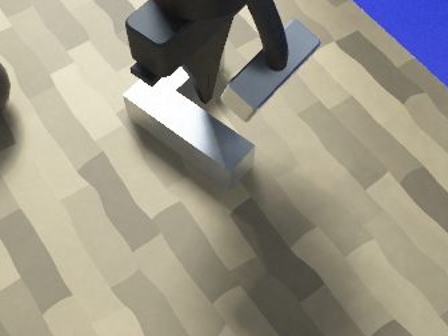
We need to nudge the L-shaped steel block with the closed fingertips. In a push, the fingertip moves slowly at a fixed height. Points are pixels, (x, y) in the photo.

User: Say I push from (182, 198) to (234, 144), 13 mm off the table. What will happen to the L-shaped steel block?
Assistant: It slides, and turns counterclockwise by about 25° (seen from above).
